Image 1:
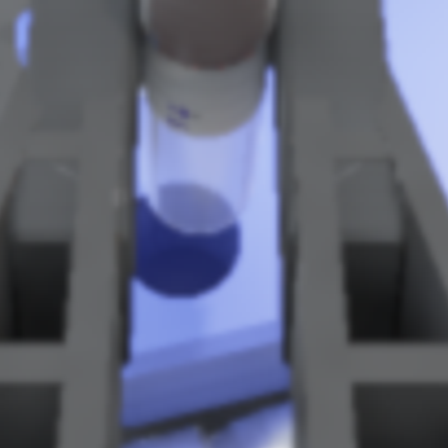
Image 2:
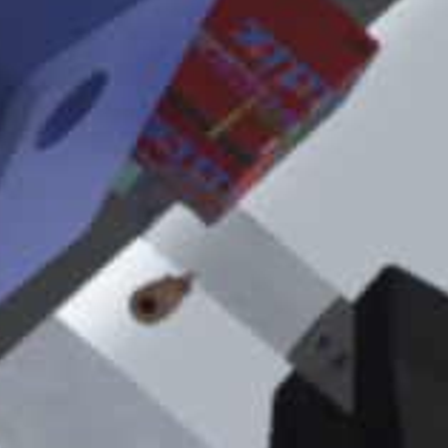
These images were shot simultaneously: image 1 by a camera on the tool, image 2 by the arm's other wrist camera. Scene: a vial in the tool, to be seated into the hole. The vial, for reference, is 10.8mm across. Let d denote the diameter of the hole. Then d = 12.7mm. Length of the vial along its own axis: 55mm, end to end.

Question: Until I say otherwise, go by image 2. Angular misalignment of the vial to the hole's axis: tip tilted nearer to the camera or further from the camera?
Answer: Nearer
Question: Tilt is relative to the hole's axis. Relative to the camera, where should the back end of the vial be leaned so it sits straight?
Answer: Toward the camera
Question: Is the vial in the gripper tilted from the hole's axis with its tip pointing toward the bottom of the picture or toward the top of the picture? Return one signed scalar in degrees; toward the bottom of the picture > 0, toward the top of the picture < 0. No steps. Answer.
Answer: 1
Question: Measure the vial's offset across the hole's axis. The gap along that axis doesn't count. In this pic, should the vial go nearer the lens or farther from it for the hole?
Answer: Nearer
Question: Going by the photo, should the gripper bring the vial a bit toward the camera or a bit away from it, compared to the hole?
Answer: A bit toward the camera, 2.0 mm.
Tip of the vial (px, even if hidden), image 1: (198, 196)
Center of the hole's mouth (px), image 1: (181, 239)
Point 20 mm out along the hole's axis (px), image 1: (178, 181)
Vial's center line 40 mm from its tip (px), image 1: (207, 17)
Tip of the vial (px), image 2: (140, 180)
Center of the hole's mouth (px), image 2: (71, 111)
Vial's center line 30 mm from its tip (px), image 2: (327, 338)
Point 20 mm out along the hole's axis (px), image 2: (197, 221)
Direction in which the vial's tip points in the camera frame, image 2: [-0.76, -0.64, -0.10]
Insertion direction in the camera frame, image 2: [-0.75, -0.66, -0.04]
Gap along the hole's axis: 0.0112 m
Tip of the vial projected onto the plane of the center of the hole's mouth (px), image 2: (70, 119)
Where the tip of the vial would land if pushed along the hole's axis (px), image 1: (199, 228)
